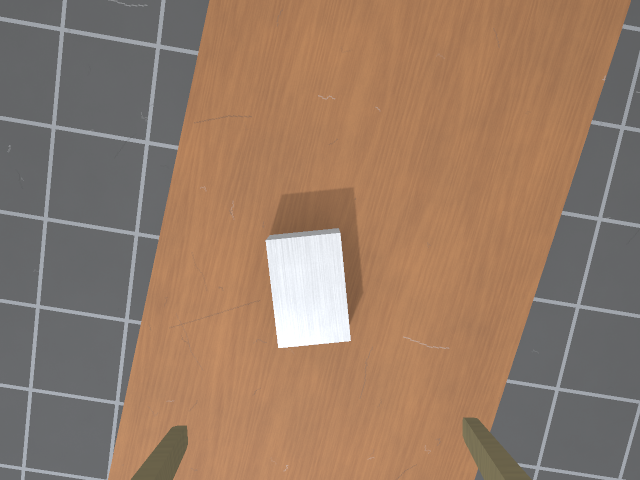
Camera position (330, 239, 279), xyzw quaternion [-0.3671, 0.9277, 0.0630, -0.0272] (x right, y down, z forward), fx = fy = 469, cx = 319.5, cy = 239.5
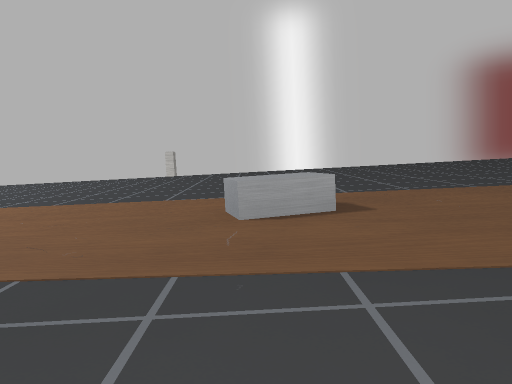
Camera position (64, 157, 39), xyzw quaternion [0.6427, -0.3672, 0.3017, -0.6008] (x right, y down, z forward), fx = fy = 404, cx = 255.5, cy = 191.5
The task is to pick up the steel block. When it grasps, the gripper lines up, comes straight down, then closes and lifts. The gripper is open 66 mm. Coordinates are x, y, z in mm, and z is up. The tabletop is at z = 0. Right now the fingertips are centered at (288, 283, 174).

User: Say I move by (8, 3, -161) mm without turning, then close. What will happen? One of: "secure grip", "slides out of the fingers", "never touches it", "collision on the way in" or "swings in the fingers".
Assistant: secure grip

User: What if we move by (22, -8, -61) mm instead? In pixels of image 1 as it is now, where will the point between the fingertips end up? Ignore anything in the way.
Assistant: (292, 284)

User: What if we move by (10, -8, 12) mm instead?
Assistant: (318, 403)
